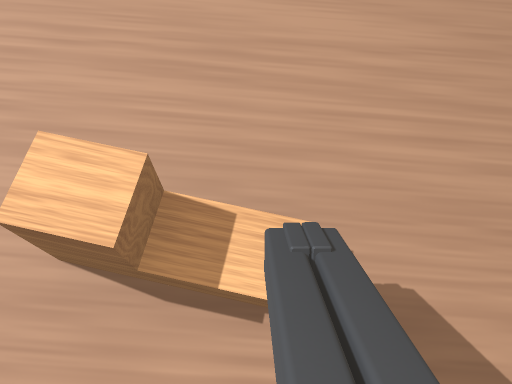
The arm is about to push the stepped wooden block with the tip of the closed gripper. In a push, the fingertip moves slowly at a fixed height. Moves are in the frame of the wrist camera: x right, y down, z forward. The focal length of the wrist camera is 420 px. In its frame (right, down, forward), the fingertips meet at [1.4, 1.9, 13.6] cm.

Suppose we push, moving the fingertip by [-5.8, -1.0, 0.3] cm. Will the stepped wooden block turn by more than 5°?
No
